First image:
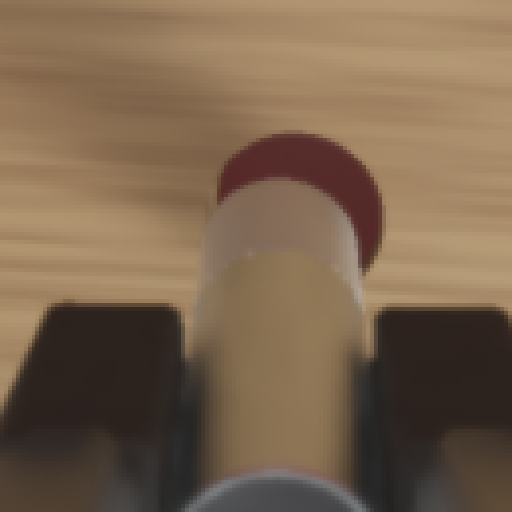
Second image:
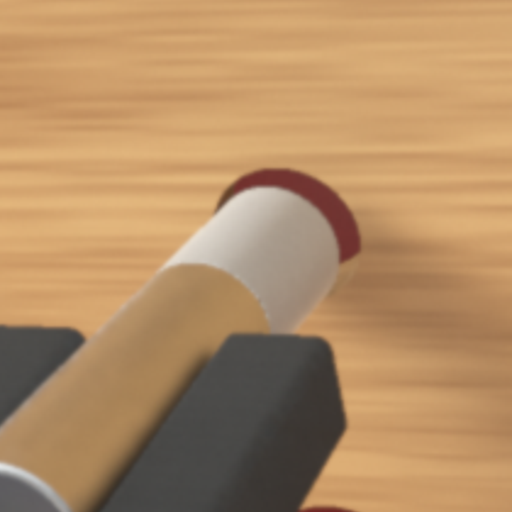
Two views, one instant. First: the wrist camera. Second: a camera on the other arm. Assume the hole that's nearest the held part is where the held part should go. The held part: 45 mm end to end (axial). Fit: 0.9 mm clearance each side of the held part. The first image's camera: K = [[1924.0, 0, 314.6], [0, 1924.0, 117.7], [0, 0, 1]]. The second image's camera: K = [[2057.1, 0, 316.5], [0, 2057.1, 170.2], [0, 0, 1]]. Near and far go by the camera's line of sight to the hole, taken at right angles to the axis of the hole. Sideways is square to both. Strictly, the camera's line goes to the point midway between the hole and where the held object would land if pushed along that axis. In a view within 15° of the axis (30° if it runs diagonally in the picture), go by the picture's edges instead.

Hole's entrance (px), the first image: (295, 220)
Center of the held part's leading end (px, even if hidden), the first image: (278, 252)
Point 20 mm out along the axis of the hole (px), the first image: (267, 298)
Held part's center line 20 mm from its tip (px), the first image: (277, 368)
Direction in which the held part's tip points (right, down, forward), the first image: [-0.01, -0.26, 0.96]
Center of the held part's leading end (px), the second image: (278, 247)
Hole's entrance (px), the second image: (286, 236)
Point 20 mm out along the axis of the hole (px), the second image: (210, 368)
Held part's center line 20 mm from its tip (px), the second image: (172, 362)
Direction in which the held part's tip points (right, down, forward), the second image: [0.35, -0.37, 0.86]
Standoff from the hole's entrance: 4 mm
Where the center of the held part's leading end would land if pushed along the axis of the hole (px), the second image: (292, 222)
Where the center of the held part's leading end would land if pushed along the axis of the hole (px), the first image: (284, 237)

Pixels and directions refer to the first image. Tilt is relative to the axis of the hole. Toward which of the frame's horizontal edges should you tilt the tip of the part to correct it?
Toward the bottom edge

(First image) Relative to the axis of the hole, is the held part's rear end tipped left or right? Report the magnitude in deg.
5° right

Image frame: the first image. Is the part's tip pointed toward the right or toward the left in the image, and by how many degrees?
Toward the left, 5°

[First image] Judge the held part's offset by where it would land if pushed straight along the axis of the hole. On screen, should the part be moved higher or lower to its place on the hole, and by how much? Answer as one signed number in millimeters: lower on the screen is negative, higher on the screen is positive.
+1 mm

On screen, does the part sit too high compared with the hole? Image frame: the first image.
No
